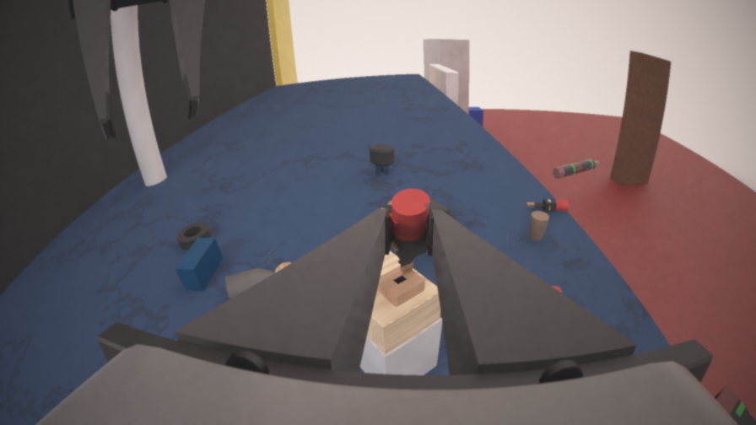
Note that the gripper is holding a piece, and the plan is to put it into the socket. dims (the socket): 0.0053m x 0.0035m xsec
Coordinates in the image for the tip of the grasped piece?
x=406, y=270
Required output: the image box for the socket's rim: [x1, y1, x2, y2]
[393, 275, 406, 284]
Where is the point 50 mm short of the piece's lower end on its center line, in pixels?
x=410, y=203
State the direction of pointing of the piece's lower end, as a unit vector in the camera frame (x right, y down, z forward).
[0.04, 0.63, 0.77]
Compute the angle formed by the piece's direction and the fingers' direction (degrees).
52°
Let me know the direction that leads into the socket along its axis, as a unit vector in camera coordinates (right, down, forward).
[0.06, 0.86, 0.51]
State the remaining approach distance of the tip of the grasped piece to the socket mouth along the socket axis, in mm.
1.6 mm
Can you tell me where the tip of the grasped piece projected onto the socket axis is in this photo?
x=400, y=277
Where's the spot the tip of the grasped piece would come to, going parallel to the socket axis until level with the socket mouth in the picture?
x=406, y=273
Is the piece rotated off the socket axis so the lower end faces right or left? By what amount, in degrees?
Left, 2°
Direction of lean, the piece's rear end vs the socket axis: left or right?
Right
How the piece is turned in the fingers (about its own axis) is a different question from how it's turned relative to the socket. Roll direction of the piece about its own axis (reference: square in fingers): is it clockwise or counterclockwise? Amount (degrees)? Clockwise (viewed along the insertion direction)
Can't tell exactly from this view: probably between 8° counterclockwise and 42° counterclockwise. A closer look or another angle would help.
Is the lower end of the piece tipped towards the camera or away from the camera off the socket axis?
Away
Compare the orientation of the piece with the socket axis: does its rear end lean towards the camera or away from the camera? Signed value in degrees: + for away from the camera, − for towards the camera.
-20
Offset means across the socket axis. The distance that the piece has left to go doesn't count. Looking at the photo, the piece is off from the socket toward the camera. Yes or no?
No
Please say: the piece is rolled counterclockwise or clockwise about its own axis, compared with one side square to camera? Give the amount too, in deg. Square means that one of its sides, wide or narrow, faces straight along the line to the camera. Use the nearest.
Hard to tell from this view: probably between 23° counterclockwise and 57° counterclockwise. A closer look or another angle would help.
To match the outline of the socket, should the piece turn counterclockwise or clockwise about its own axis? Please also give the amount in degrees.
Hard to tell from this view: somewhere between 18° clockwise and 16° counterclockwise. A closer look or another angle would help.
